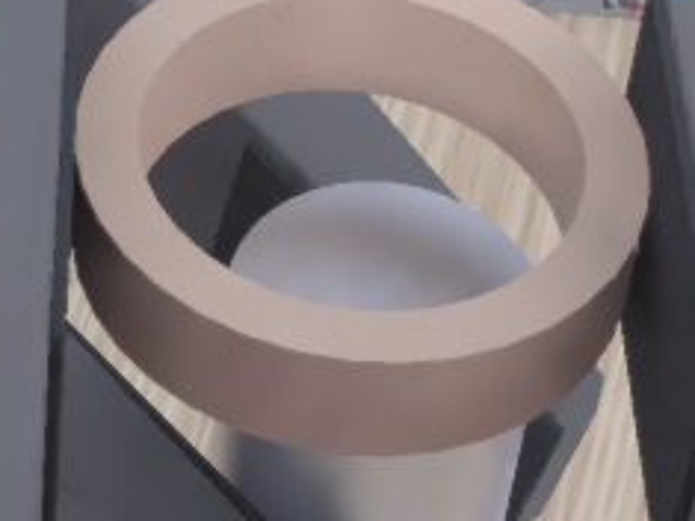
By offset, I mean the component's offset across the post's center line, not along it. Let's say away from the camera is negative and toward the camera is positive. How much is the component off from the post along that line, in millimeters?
+1.4 mm

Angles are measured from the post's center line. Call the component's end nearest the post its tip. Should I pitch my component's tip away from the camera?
Yes.

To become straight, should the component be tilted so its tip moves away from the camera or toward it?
It should be tilted so its tip moves away from the camera.

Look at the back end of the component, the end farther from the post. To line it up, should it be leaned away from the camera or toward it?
Toward it

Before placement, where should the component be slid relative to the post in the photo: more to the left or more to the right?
It should be slid more to the right.
